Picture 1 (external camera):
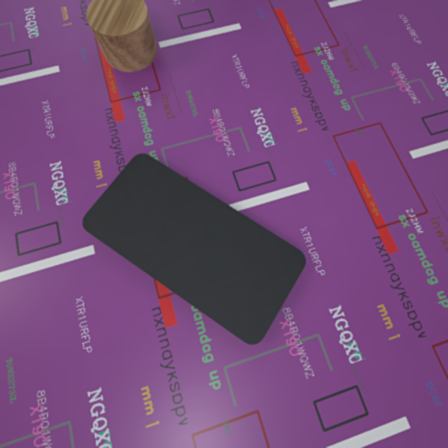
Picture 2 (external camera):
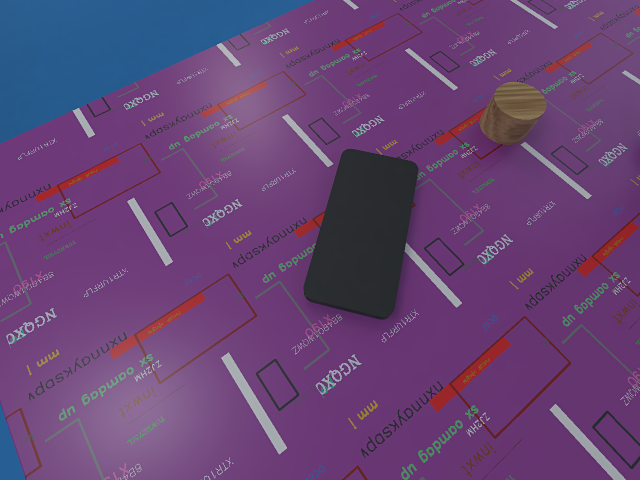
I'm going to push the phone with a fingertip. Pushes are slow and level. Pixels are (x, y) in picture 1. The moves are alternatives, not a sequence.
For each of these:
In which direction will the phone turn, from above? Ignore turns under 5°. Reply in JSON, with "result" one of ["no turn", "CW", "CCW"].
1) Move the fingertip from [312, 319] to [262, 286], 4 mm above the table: {"result": "no turn"}
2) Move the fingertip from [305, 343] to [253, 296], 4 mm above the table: {"result": "no turn"}
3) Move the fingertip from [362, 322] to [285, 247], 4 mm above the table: {"result": "CCW"}
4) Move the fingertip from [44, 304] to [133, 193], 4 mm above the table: {"result": "CW"}
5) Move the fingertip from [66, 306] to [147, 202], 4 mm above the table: {"result": "CW"}
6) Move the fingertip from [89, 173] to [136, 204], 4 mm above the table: {"result": "no turn"}
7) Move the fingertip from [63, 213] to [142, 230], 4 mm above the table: {"result": "no turn"}
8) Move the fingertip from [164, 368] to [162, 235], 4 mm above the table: {"result": "CW"}
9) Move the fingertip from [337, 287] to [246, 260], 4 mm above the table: {"result": "no turn"}
